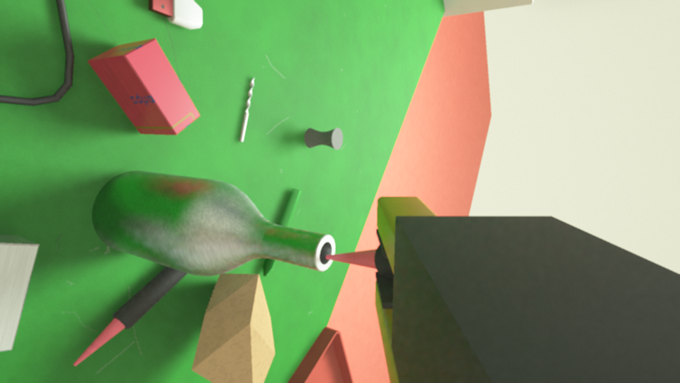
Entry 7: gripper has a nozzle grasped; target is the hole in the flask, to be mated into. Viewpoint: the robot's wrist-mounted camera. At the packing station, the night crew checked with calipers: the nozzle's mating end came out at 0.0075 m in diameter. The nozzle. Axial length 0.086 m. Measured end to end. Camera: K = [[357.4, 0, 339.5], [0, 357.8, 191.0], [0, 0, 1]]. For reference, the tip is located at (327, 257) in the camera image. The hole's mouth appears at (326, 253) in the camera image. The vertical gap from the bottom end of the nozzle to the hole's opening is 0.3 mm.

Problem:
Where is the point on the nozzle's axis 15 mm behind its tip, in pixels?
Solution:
(357, 258)
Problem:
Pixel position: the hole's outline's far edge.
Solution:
(331, 254)
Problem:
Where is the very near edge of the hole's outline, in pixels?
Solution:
(320, 251)
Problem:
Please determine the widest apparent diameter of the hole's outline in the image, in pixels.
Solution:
24
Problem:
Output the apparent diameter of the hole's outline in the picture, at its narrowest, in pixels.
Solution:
12
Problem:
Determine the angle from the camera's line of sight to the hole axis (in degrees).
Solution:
59
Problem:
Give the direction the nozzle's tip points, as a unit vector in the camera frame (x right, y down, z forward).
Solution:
[-0.77, 0.09, 0.63]
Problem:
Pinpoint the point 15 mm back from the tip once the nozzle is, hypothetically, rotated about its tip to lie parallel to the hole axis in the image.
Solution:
(361, 265)
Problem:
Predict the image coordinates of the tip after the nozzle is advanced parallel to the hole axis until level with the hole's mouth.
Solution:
(326, 257)
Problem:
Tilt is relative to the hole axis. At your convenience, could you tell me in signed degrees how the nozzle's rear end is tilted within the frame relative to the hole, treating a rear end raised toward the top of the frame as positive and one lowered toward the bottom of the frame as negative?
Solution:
+8°
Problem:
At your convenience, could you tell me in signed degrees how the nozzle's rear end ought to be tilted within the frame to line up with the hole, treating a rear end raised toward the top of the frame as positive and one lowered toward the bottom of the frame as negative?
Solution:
-8°
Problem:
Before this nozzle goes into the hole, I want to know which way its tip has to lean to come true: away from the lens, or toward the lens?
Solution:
Toward the lens
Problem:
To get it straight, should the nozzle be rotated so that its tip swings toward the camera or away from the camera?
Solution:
Toward the camera
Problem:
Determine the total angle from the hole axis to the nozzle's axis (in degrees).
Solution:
14
